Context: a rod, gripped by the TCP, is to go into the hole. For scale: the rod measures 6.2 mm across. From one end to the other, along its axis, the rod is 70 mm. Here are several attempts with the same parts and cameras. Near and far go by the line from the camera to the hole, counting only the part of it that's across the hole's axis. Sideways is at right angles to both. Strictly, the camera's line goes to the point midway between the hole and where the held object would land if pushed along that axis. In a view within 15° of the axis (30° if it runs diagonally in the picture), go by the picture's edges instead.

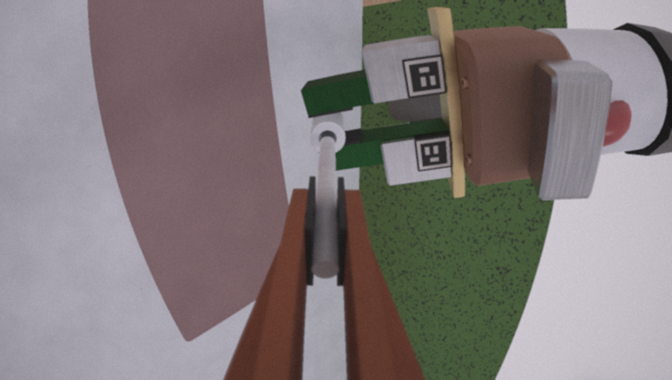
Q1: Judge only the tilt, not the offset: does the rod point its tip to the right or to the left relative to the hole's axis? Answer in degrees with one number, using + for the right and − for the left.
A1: 0
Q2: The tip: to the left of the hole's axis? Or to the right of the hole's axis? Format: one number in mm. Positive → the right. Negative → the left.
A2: 0.0
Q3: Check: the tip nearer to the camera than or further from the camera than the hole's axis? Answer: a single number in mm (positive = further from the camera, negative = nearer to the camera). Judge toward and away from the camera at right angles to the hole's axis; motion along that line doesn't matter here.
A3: 0.0
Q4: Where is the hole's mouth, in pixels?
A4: [327, 138]

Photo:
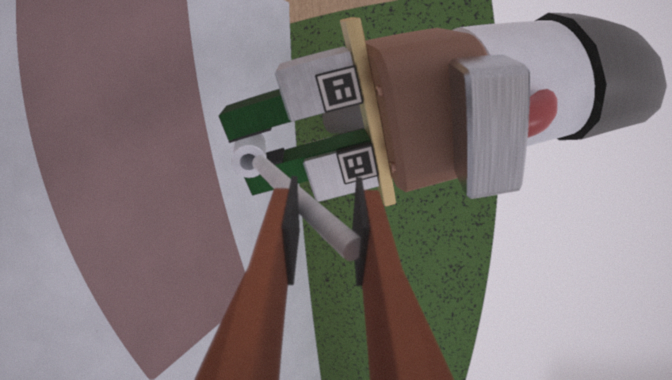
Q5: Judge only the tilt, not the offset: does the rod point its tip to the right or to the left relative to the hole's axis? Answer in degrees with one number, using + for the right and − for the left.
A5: -17
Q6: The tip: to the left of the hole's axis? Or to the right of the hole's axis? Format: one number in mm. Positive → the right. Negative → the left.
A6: +4.6
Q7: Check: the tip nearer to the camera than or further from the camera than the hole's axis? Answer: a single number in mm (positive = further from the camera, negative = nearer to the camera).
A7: -1.9
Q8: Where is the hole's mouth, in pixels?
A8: [248, 162]

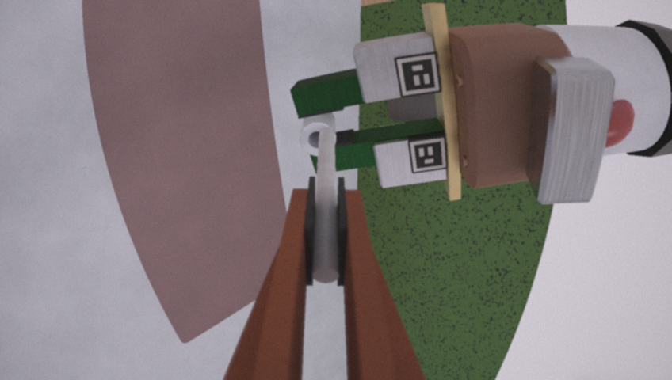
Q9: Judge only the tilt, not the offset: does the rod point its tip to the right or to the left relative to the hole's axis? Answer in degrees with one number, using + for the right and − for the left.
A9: -1
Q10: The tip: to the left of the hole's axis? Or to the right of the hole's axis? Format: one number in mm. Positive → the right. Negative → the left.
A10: +3.7
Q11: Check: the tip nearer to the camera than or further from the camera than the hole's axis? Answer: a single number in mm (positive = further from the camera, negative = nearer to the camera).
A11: -3.1
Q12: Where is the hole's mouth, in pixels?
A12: [317, 139]

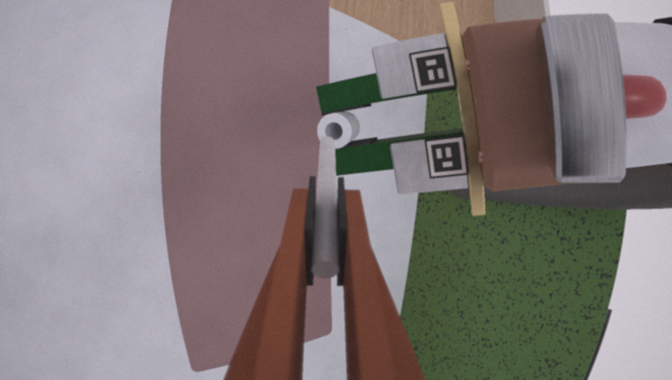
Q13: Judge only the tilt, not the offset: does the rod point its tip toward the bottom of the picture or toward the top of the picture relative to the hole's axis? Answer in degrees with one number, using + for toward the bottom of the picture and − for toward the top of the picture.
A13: -21
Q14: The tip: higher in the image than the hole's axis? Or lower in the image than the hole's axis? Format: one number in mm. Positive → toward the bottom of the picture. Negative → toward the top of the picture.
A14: +3.5
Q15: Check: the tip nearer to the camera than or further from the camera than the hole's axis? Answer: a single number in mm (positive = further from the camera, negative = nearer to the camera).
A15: +3.3
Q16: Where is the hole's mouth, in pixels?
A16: [333, 131]

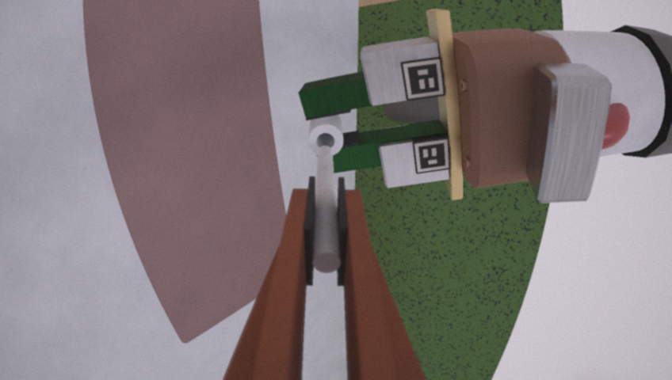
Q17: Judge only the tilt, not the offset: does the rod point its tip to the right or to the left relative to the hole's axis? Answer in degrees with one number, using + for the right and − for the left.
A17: 0
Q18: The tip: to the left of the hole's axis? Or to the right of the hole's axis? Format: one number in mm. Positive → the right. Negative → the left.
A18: -0.2
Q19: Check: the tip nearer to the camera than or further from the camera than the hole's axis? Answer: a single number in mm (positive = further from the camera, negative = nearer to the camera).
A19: +3.5
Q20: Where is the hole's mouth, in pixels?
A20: [325, 141]

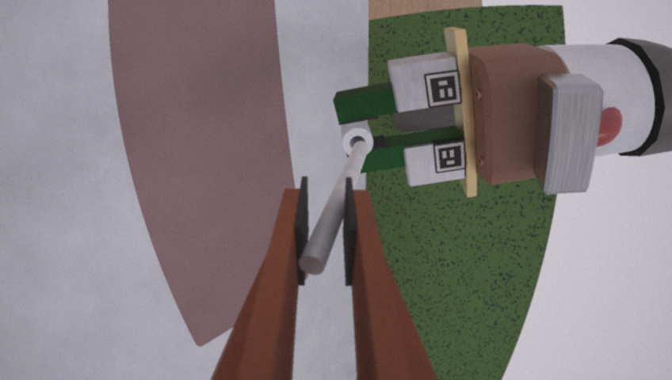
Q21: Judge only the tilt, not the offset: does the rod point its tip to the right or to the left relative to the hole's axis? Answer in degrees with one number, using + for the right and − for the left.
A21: +14
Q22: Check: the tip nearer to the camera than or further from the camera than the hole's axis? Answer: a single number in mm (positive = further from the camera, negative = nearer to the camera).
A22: -5.9
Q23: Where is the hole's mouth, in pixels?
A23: [357, 143]
